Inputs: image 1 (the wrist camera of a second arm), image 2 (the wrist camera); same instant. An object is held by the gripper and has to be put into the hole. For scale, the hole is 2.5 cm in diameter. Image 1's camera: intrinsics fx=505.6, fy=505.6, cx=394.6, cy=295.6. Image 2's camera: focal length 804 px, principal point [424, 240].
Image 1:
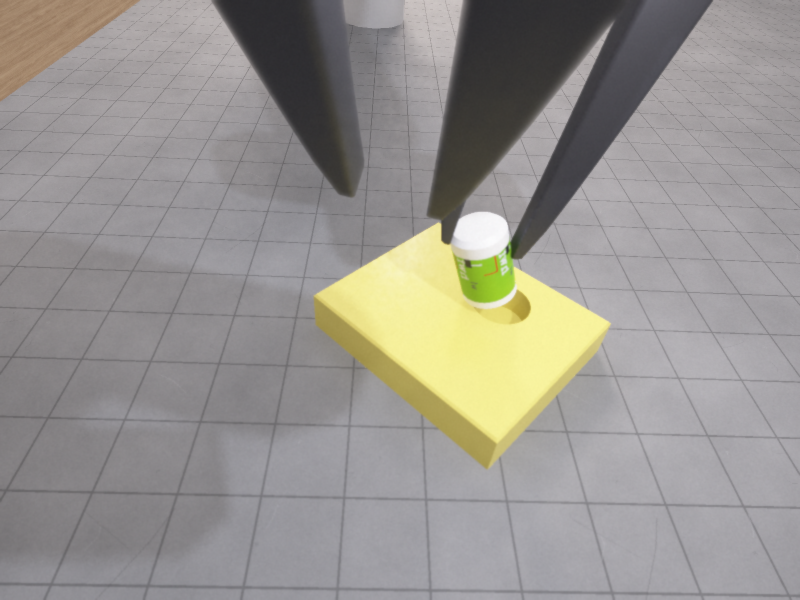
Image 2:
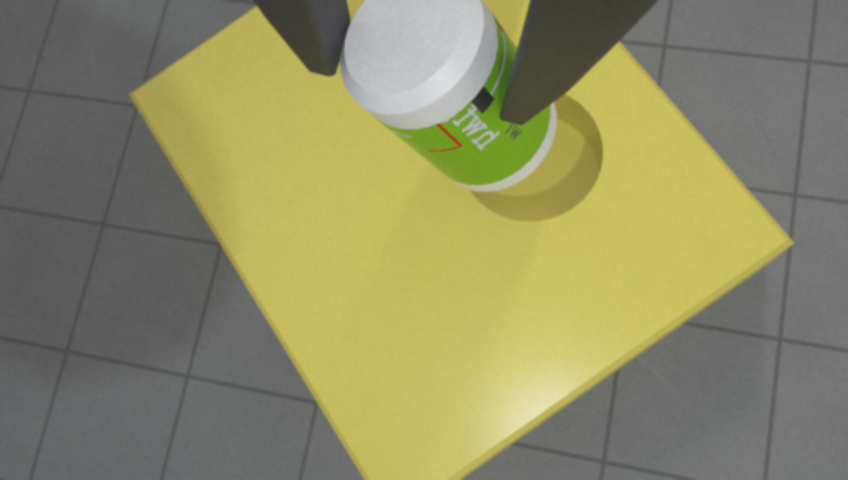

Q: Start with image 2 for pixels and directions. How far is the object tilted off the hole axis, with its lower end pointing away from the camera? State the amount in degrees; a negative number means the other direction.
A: -6.4
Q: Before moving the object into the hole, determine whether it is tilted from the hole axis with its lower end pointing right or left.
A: Right
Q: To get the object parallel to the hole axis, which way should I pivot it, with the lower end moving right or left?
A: Left
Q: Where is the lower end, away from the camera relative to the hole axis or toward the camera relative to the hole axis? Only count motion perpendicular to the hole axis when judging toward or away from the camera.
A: Away
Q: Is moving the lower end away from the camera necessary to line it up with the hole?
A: No
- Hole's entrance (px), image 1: [501, 303]
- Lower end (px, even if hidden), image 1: [489, 293]
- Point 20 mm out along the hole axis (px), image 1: [511, 266]
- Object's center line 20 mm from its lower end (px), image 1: [482, 256]
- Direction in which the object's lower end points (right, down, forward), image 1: [0.26, 0.71, 0.65]
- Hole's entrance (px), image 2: [530, 153]
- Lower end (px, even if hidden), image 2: [497, 134]
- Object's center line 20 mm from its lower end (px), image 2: [448, 82]
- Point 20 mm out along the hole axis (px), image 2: [526, 108]
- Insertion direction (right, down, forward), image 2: [0.15, 0.23, 0.96]
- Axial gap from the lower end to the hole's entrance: 0.0047 m
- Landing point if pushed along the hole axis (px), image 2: [499, 144]
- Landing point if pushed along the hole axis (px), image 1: [487, 301]
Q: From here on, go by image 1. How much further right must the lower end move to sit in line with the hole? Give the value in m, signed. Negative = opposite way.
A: +0.0056
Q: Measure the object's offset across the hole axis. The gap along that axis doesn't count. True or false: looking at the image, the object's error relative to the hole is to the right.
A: False
